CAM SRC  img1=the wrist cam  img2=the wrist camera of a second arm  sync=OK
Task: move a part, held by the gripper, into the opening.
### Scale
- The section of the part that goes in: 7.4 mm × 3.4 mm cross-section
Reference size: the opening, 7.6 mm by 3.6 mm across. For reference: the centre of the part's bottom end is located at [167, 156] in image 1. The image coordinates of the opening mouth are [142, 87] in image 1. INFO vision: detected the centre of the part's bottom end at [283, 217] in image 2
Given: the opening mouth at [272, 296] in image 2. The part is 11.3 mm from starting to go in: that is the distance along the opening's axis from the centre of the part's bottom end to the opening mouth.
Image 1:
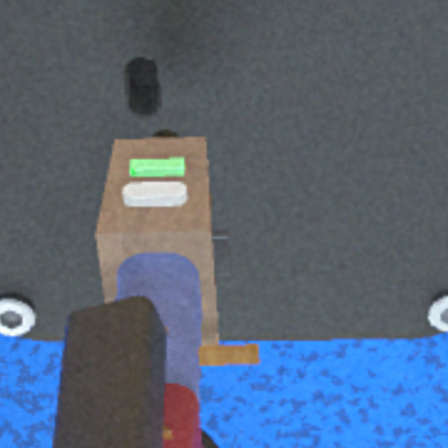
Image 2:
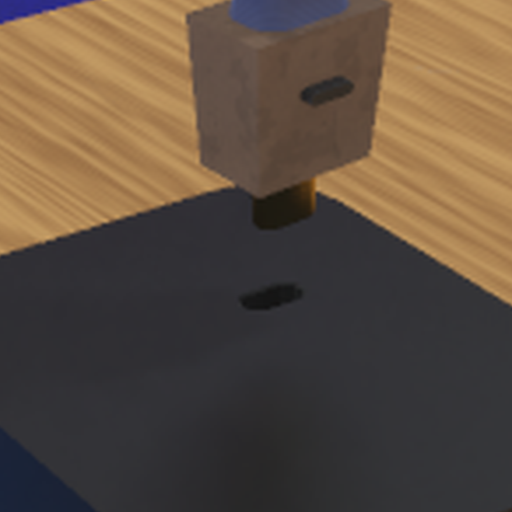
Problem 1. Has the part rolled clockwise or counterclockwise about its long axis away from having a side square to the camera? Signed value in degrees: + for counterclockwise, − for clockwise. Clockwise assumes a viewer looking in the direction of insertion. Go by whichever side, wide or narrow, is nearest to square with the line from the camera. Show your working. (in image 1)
Across its leading end, its midline runs from [151, 156] to [183, 155]
Square to the camera, that would run from [151, 155] to [183, 157]
So it's rolled about 7° counterclockwise
=> +7
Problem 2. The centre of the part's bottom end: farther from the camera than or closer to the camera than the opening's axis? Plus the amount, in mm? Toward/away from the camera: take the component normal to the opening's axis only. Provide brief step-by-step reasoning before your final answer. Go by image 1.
Image 1: leading end at [167, 156], opening at [142, 87]
Image 2: leading end at [283, 217], opening at [272, 296]
Let g be the gap along the axis, d the offset away from image 1's camera, and s the offset to the right in image 1
s ≈ 3.1 mm
In image 1 it looks 7.1 mm out along the axis: 0.53 g + 0.85 d - 0.01 s = 7.1
In image 2 it looks 8.2 mm out along the axis: 0.87 g - 0.28 d - 0.41 s = 8.2
Solving: g = 11.3 mm, d = 1.3 mm
=> Farther, 1.3 mm
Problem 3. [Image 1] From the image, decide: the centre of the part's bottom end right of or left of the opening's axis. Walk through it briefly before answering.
Leading end at [167, 156], opening at [142, 87]
Gap along the axis ≈ 11.3 mm
Pushed straight in, it lands at [169, 99]
Its miss has a component of 27.7 px right
Scale that way ≈ 8.78 px/mm
Offset = 27.7 / 8.78 = 3.2 mm
=> Right
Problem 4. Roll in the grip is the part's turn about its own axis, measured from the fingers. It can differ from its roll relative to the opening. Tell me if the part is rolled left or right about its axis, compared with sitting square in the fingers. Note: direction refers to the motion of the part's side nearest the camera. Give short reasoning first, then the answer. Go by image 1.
Across its leading end, its midline runs from [151, 156] to [183, 155]
Square in the fingers, that would run from [152, 159] to [182, 152]
So it's rolled about 15° right
=> Right
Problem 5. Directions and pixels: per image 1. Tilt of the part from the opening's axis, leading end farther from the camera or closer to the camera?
Closer
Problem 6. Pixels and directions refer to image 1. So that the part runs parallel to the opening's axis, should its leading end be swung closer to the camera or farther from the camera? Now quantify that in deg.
Farther, 2°
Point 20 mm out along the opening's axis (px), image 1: [136, 190]
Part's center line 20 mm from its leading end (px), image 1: [161, 275]
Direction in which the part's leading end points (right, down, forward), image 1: [-0.02, -0.70, 0.71]
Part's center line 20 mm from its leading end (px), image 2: [288, 40]
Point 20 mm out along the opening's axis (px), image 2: [283, 127]
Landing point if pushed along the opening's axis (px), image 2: [277, 311]
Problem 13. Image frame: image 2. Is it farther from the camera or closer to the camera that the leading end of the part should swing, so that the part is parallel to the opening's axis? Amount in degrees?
Closer, 1°
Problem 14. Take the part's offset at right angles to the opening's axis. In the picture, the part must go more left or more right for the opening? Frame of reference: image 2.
More left
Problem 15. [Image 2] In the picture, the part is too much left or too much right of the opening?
Too much right
